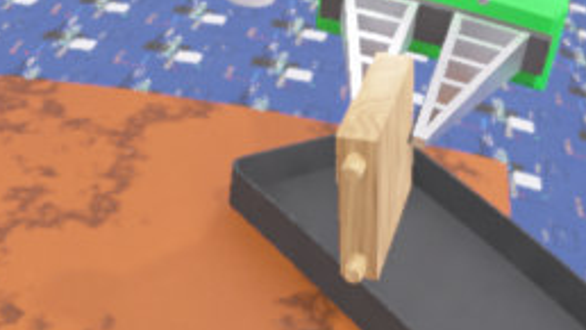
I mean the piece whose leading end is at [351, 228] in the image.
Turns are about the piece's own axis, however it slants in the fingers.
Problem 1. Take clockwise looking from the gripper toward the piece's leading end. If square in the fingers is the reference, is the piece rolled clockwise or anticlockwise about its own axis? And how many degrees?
9.2° clockwise
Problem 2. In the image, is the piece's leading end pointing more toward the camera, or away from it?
Toward
